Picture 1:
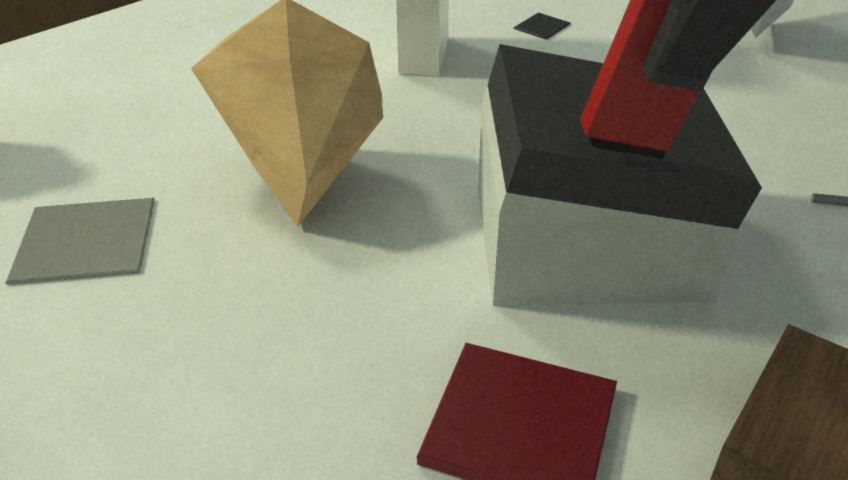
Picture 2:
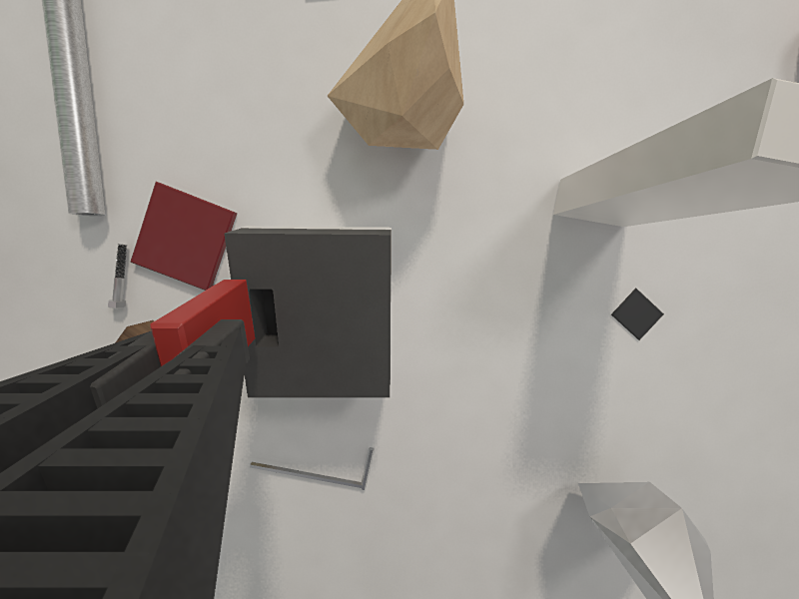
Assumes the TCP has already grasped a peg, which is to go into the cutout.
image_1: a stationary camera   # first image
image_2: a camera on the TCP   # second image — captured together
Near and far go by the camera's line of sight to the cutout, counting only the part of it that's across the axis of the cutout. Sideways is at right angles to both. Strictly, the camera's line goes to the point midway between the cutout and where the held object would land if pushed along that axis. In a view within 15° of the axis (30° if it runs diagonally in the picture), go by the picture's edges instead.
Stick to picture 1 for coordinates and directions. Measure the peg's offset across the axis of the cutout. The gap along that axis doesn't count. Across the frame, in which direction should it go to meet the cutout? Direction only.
right
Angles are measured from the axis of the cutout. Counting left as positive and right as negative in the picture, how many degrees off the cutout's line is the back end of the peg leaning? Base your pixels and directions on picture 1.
-2°
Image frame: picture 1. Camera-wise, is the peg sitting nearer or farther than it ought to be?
nearer
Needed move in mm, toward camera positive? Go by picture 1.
-7.4 mm
